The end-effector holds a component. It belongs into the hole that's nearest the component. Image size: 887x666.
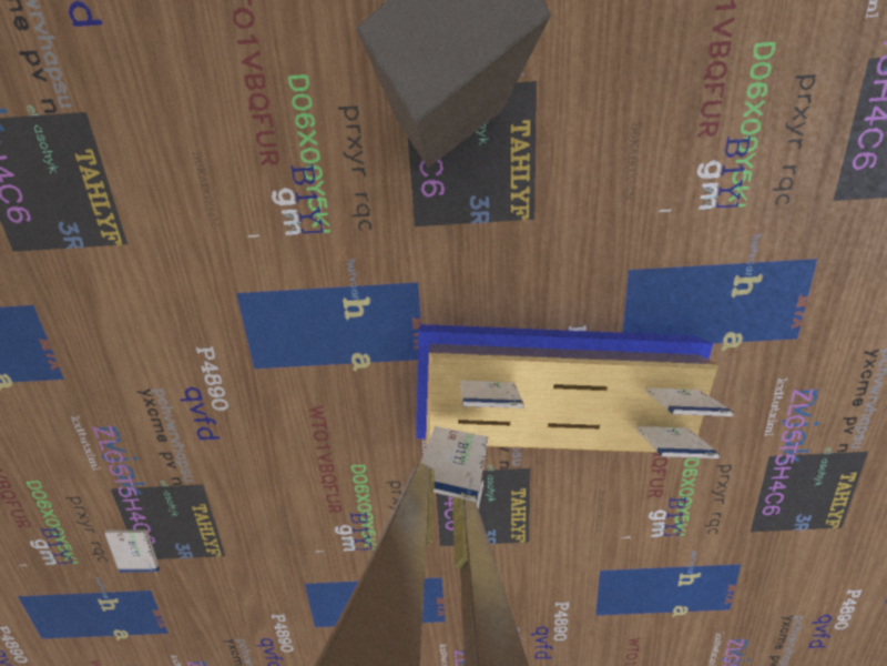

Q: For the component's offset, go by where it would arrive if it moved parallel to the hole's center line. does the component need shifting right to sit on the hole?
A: yes
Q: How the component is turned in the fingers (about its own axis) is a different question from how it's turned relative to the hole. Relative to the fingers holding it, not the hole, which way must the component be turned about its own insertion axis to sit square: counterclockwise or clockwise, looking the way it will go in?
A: Clockwise
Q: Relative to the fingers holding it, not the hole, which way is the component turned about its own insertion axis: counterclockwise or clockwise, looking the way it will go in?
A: Counterclockwise
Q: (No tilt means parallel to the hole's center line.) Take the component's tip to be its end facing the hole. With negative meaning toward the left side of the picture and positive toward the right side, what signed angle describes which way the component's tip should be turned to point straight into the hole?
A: -14.9°
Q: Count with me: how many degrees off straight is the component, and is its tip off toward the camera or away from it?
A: 6.9 degrees, toward the camera.
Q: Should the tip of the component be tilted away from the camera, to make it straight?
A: Yes
